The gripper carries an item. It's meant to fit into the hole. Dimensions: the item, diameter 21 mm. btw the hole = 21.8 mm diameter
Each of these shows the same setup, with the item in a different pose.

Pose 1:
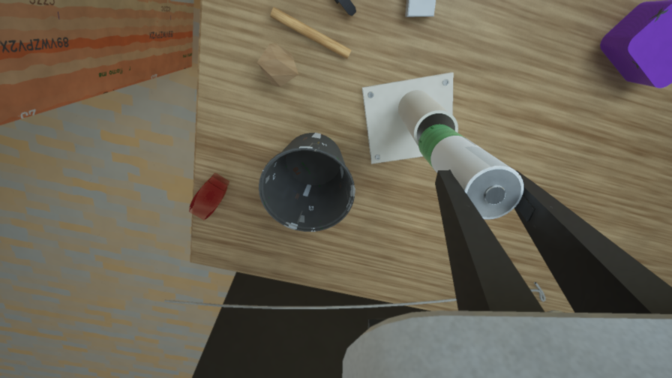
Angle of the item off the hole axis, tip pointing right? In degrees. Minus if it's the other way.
-0.2
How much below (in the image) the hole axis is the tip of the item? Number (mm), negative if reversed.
+4.9
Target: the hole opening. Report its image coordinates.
(435, 132)
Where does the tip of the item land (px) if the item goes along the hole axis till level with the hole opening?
(435, 140)

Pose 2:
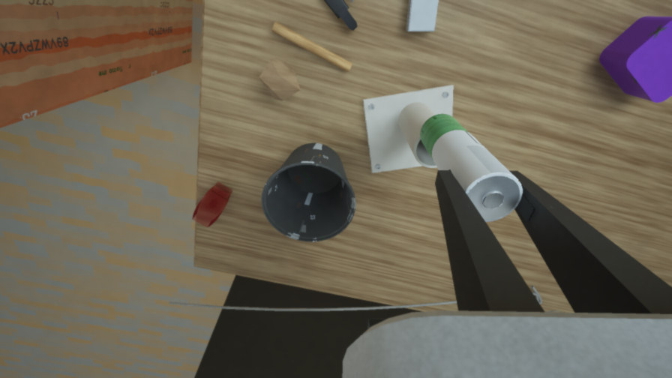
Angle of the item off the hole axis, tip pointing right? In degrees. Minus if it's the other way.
0.0
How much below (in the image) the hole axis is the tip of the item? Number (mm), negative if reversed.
-10.9
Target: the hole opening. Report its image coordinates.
(435, 148)
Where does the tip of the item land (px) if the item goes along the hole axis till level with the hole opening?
(438, 130)
